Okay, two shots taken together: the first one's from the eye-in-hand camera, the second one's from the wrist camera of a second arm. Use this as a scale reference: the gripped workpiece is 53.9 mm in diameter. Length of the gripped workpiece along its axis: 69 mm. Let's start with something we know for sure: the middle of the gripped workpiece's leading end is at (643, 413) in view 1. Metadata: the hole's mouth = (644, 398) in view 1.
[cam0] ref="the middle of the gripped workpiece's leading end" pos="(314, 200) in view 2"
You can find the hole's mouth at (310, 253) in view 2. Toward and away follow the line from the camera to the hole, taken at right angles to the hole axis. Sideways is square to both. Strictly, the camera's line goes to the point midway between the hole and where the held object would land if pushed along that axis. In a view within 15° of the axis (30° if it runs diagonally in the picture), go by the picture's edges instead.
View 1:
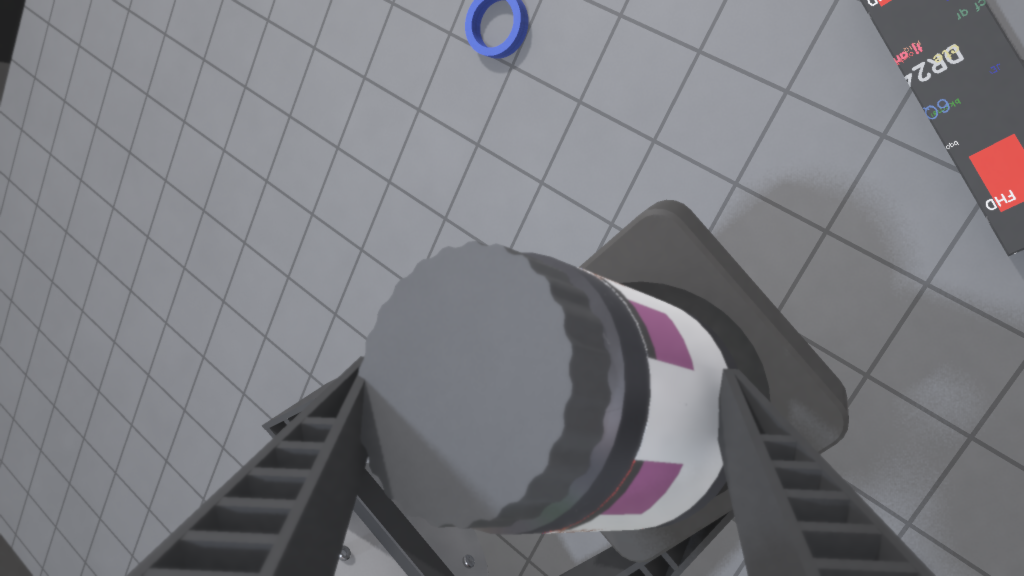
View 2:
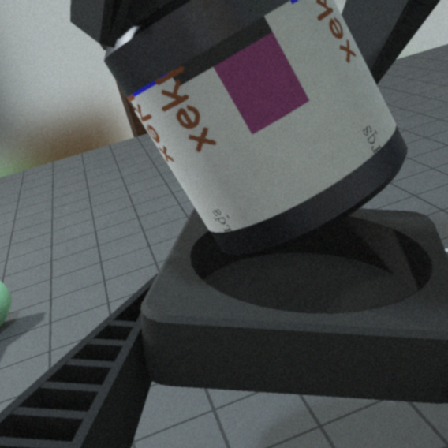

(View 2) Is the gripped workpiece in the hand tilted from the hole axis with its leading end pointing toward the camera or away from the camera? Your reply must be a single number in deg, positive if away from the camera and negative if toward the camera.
-1

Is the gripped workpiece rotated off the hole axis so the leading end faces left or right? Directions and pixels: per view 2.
right

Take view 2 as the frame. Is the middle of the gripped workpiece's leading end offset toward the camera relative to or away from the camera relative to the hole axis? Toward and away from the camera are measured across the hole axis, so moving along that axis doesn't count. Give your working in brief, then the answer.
View 2: leading end at (314, 200), hole at (310, 253)
View 1: leading end at (643, 413), hole at (644, 398)
Let g be the gap along the axis, d the offset away from view 2's camera, and s the offset to the right in view 2
s ≈ 0.3 mm
In view 2 it looks 13.7 mm out along the axis: 0.91 g + 0.41 d = 13.7
In view 1 it looks 3.3 mm out along the axis: 0.41 g - 0.84 d + 0.35 s = 3.3
Solving: g = 13.7 mm, d = 2.9 mm
=> away
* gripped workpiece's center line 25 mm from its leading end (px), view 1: (587, 403)
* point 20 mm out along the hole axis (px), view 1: (628, 428)
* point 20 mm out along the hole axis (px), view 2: (314, 180)
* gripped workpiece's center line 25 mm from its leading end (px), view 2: (266, 115)
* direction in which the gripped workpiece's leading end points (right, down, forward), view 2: [0.49, 0.83, 0.28]
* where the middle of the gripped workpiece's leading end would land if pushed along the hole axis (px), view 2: (311, 249)
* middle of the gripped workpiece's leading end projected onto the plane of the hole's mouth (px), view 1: (653, 393)
